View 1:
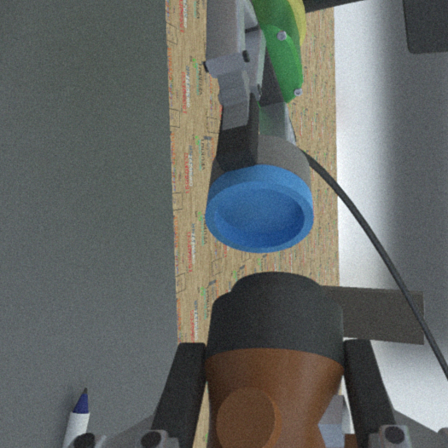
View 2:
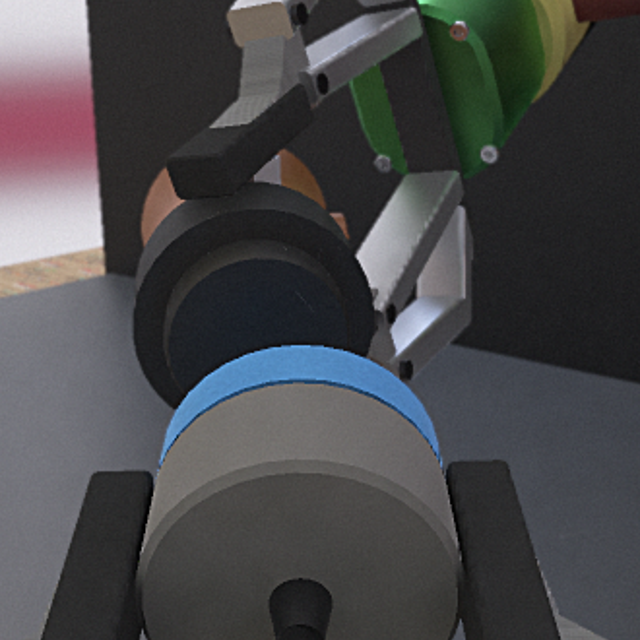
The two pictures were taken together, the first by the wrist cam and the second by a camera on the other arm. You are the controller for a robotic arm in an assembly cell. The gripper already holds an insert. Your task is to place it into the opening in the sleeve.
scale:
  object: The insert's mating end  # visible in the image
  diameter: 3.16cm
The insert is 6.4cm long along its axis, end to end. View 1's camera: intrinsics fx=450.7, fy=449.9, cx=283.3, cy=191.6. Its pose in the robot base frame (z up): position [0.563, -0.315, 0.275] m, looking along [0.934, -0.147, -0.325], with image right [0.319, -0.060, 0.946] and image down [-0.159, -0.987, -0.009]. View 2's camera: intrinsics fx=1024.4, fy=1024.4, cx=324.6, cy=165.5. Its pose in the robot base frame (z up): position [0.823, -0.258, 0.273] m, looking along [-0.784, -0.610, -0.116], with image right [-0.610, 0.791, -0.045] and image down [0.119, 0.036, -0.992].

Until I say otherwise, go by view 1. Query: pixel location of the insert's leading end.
(278, 291)
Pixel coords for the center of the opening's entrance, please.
(259, 220)
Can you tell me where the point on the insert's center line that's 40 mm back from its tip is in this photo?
(271, 423)
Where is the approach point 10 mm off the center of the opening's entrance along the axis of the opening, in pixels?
(259, 241)
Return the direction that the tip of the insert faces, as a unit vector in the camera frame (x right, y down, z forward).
[0.04, -0.81, 0.59]
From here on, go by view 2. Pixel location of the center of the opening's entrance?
(301, 466)
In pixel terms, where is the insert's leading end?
(259, 342)
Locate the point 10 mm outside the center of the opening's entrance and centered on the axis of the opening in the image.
(301, 425)
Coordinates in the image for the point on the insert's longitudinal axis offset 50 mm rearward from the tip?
(239, 245)
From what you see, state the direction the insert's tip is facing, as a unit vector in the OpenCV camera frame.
[0.15, 0.25, -0.96]
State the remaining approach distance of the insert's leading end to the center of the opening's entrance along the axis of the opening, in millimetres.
27.0 mm
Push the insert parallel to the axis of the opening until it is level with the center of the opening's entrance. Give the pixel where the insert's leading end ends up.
(251, 439)
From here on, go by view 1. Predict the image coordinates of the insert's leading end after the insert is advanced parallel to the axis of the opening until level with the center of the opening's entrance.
(277, 229)
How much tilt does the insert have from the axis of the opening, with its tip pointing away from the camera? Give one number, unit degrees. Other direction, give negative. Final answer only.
-9
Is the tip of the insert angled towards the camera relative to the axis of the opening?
yes
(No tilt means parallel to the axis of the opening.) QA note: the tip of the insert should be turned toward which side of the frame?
Left
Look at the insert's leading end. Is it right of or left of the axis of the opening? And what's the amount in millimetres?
right, 6.7 mm
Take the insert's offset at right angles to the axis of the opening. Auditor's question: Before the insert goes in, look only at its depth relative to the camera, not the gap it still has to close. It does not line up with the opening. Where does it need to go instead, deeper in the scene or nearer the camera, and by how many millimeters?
Nearer the camera, 5.2 mm
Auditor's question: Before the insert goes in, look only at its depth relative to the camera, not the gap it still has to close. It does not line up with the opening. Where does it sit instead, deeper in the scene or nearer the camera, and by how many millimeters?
Deeper in the scene, 5.2 mm
